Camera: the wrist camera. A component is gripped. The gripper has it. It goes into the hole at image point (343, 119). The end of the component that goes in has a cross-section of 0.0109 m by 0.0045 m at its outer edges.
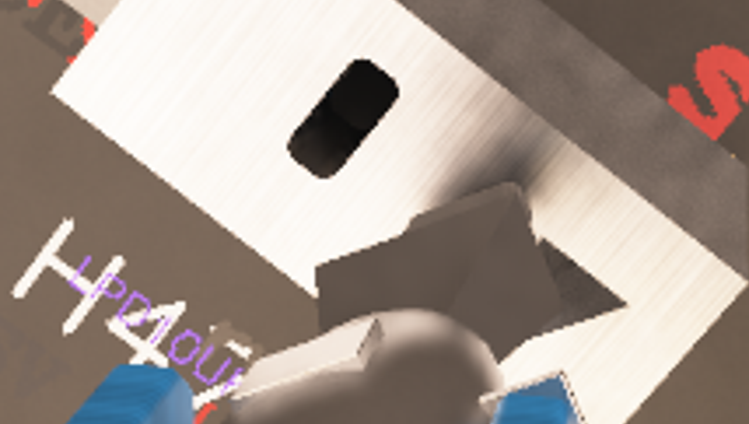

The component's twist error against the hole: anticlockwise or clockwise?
The twist error is clockwise.
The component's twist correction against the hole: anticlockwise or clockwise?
The twist correction is anticlockwise.
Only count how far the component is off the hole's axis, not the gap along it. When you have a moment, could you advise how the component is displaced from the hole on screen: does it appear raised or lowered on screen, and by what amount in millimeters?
Lowered, 8.5 mm
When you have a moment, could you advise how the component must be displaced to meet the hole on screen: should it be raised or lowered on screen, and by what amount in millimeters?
Raised, 8.5 mm
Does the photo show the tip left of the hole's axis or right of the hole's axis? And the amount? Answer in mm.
11.6 mm right
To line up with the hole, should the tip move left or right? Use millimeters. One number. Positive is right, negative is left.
-11.6
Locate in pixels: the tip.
(471, 219)
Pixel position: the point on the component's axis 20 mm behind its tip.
(426, 315)
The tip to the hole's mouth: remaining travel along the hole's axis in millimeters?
1.9 mm
